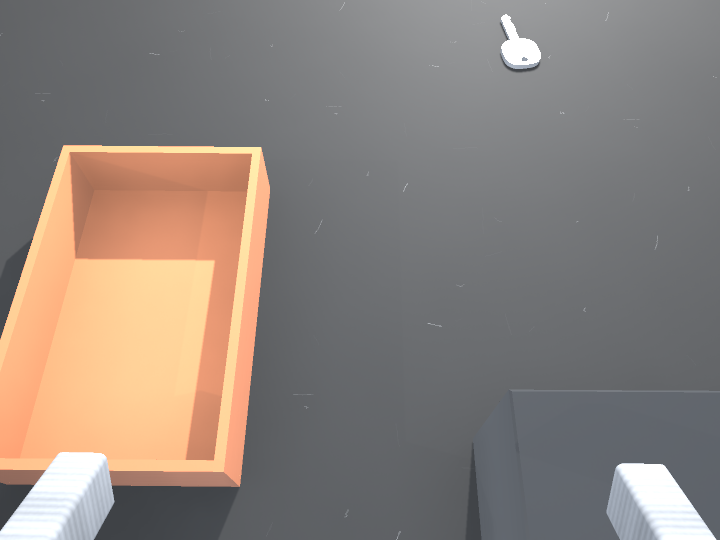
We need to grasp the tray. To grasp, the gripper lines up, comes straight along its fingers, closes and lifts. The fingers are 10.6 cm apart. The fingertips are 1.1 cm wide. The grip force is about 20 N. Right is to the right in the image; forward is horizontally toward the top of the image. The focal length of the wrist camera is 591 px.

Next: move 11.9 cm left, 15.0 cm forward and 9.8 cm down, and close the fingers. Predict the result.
It's held firmly, and lifts cleanly.
